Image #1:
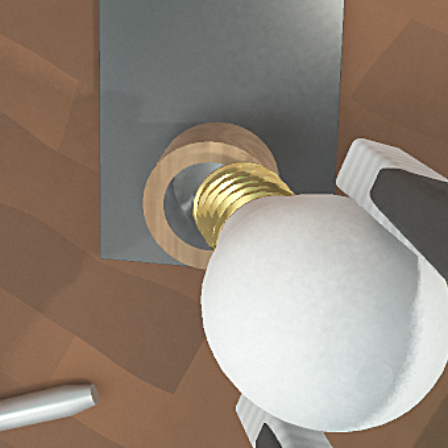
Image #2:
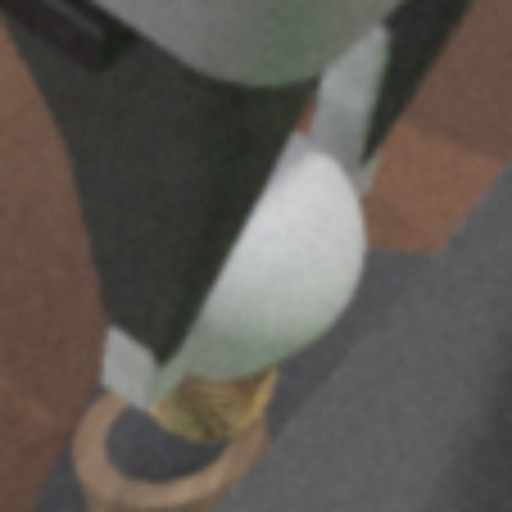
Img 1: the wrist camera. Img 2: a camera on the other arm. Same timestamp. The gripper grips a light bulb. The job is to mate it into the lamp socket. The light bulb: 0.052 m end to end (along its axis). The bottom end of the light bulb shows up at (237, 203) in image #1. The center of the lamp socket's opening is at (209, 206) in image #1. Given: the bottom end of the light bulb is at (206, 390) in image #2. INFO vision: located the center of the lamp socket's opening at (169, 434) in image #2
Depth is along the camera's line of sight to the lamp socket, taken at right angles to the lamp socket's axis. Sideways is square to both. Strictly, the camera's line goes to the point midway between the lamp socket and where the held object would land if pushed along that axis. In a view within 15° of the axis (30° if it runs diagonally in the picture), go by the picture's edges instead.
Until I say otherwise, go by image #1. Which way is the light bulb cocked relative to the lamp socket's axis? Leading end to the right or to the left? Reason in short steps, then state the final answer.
Leading end at (237, 203)
50 mm back along its center line: (367, 370)
If it were straight, that would be at (221, 314)
The difference has a component of 158.9 px to the right
At about 9.18 px/mm, that's 158.9 / 9.18 = 17.3 mm
Its rear end leans asin(17.3 / 50) = 20° that way, so its leading end points to the left
Final answer: Left
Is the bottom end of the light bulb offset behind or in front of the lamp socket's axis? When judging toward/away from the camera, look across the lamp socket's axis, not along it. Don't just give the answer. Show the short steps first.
Image #1: leading end at (237, 203), lamp socket at (209, 206)
Image #2: leading end at (206, 390), lamp socket at (169, 434)
Let g be the gap along the axis, d the offset away from image #1's camera, and s the offset to the right in image #1
s ≈ 4.8 mm
In image #1 it looks -2.0 mm out along the axis: 0.28 g + 0.96 d - 0.05 s = -2.0
In image #2 it looks 4.5 mm out along the axis: 0.7 g - 0.54 d - 0.48 s = 4.5
Solving: g = 6.8 mm, d = -3.8 mm
Final answer: In front
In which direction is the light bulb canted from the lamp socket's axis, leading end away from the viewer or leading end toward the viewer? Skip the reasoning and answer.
Toward
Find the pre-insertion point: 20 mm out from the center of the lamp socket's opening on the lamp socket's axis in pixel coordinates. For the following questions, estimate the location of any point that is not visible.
(200, 239)
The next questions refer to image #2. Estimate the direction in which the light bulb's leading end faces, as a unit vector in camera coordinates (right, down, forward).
[-0.31, 0.58, 0.75]
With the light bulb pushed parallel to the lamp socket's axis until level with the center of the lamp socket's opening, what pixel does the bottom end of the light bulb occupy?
(214, 423)
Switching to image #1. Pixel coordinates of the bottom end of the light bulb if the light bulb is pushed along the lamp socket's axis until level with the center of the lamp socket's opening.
(239, 193)
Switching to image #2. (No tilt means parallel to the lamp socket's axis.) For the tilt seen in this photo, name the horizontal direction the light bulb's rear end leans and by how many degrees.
Right, 12°
